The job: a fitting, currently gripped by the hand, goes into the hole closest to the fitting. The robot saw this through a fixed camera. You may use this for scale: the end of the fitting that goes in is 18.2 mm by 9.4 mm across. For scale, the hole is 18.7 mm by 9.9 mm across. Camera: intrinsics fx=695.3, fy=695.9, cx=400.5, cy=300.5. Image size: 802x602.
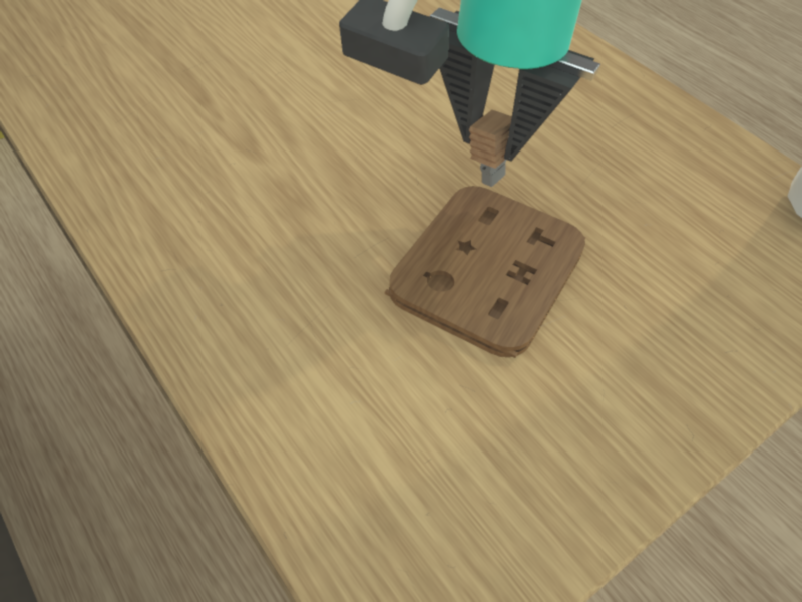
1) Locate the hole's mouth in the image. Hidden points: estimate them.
(488, 215)

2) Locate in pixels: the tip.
(493, 178)

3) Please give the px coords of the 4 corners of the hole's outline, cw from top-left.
(488, 205), (500, 210), (489, 225), (477, 220)

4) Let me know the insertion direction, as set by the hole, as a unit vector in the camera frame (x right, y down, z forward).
[-0.05, 0.62, 0.78]

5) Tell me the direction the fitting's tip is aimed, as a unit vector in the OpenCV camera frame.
[0.10, 0.68, 0.72]

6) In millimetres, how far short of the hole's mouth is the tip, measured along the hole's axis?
29 mm

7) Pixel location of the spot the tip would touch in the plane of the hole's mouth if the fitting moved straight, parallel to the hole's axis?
(487, 208)

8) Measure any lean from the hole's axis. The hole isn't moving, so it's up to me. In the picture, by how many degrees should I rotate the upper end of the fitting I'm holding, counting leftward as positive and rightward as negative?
-9.6°

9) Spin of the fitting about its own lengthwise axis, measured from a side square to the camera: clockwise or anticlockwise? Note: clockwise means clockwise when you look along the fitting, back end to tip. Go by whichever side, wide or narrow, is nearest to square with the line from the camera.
Clockwise

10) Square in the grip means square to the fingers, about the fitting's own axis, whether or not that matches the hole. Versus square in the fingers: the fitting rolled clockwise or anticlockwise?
Clockwise

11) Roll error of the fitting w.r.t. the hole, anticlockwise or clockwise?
Clockwise

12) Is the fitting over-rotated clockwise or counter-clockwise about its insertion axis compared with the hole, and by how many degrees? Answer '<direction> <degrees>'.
clockwise 10.1

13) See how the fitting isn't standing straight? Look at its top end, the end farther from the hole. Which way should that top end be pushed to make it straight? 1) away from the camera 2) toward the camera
2

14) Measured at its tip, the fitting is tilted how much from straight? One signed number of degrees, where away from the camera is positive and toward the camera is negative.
-2.6°

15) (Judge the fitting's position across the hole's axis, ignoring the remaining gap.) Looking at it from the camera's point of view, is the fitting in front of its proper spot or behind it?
behind

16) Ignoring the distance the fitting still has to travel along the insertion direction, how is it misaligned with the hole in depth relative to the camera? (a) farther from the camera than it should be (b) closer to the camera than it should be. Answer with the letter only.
a

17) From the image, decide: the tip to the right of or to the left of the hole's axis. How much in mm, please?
Left, 2 mm
